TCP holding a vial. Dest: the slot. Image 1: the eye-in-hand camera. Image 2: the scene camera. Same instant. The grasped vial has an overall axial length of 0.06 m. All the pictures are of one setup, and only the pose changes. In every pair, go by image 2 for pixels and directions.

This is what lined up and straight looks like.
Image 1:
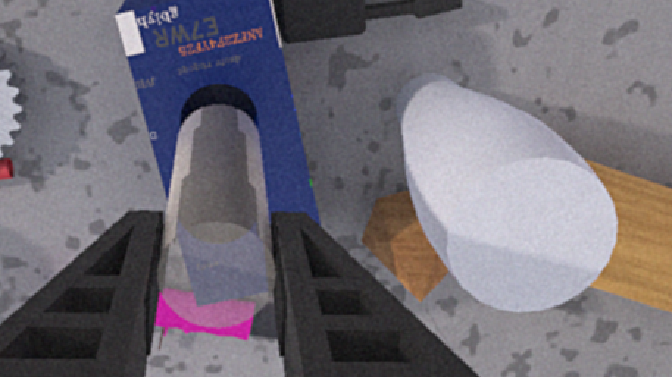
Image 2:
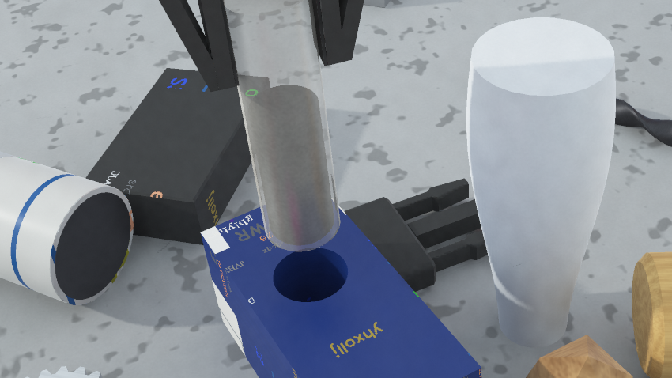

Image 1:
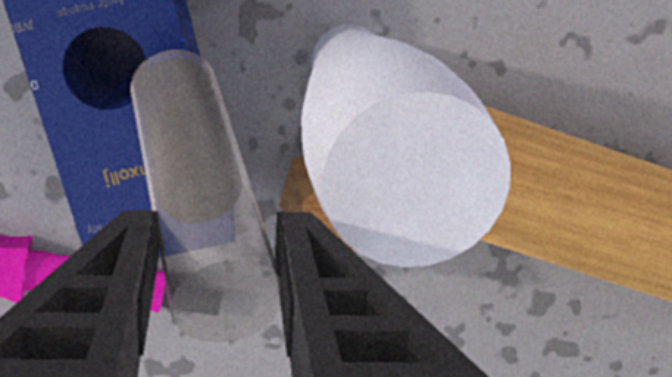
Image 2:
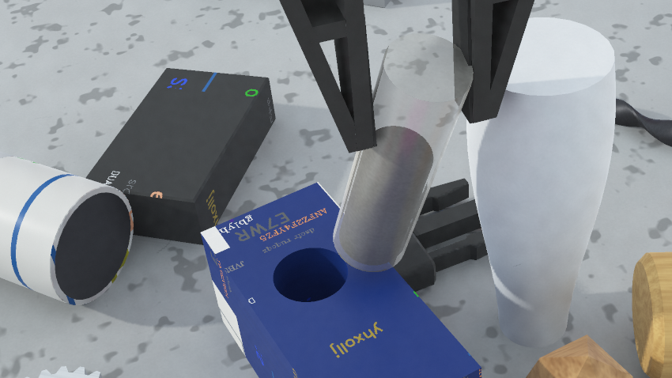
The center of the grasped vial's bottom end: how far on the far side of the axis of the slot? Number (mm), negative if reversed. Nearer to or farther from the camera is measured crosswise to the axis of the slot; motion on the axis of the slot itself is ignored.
+1.1

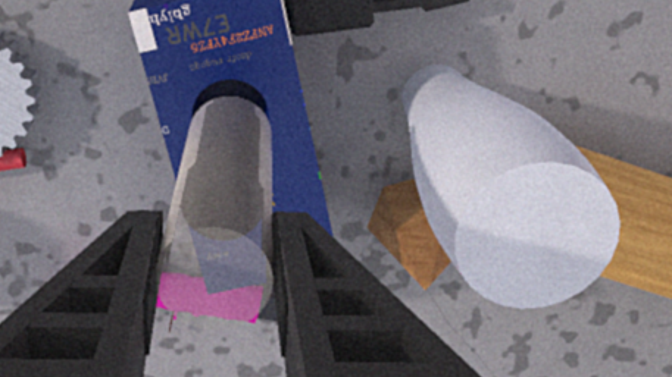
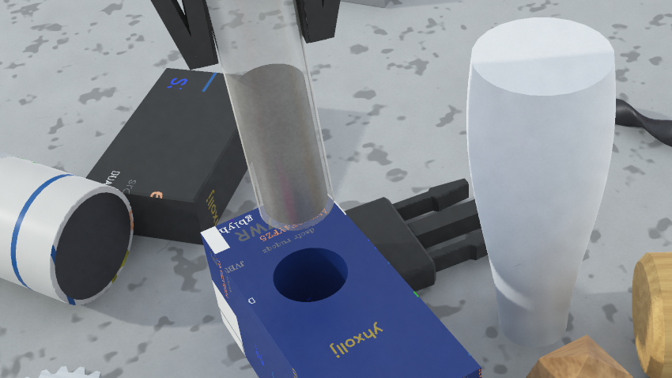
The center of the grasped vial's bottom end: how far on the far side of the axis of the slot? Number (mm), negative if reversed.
+2.6

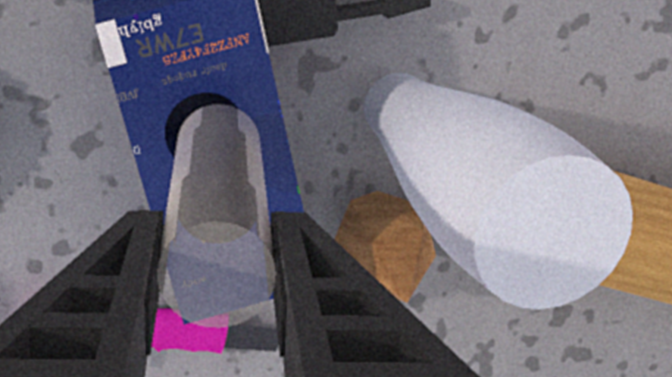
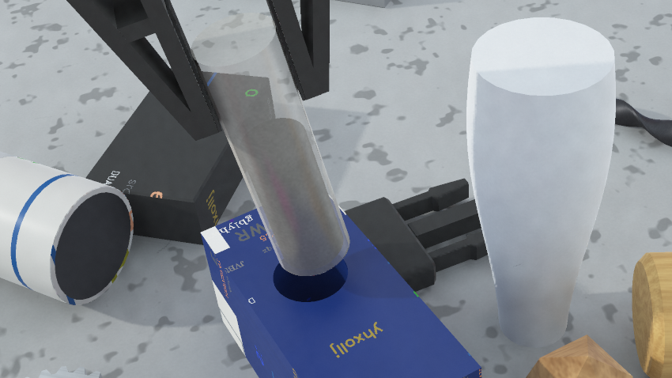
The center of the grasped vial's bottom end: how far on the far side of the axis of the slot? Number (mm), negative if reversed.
+0.1

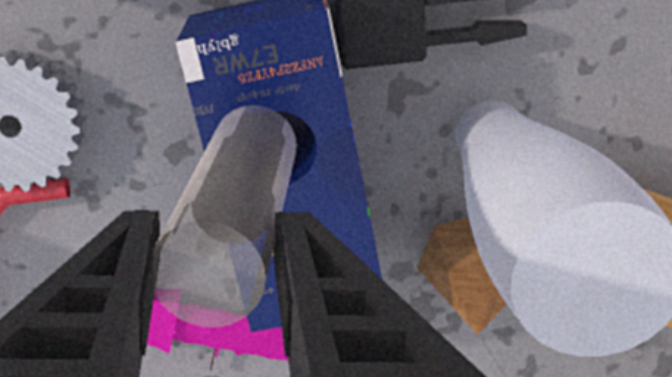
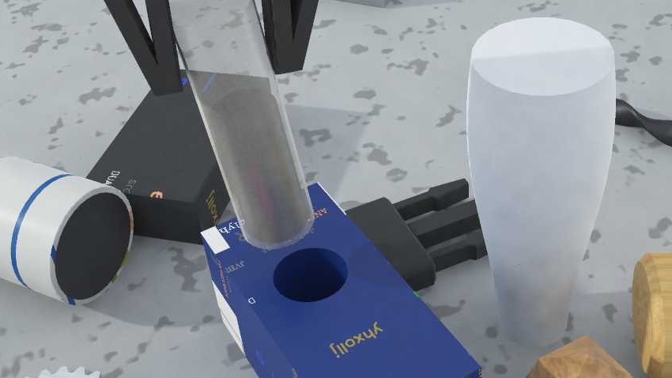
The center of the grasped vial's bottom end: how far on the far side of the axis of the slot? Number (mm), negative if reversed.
+4.7

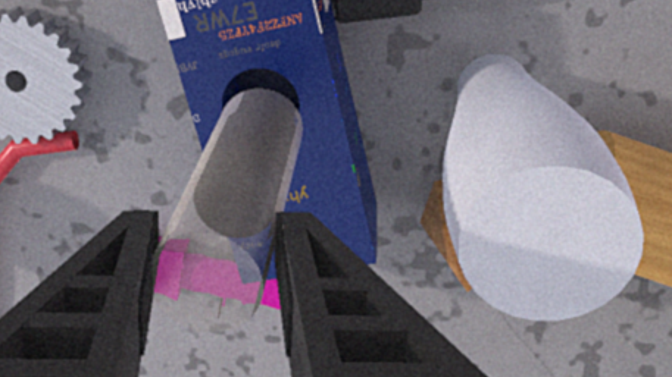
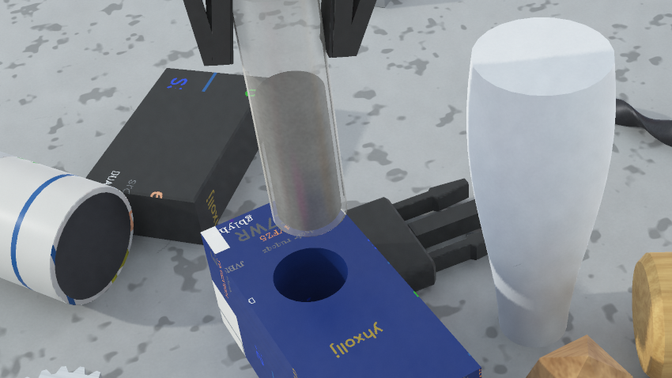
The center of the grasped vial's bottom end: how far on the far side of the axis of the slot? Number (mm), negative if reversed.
+2.0
